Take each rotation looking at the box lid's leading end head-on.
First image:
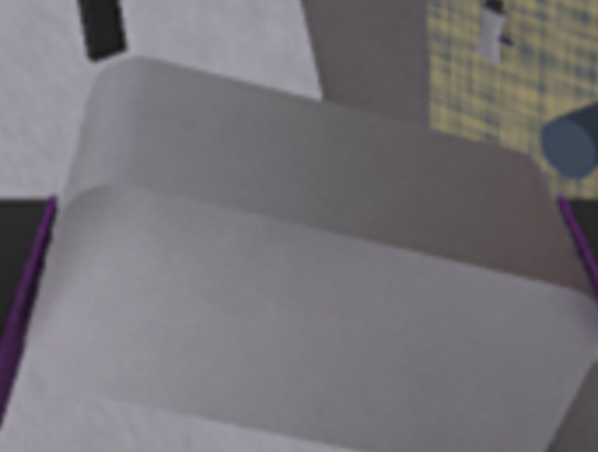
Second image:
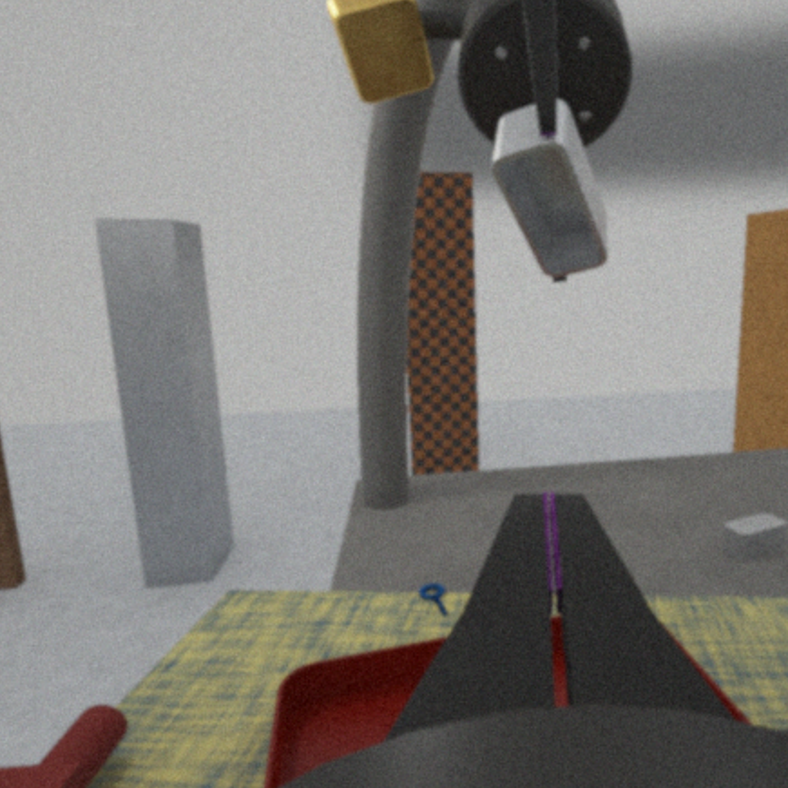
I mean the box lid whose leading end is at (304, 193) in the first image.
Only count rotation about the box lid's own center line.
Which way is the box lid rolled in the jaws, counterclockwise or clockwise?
counterclockwise
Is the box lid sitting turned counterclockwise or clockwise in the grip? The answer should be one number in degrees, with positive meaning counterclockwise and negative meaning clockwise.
17
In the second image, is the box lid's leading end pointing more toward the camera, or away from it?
toward
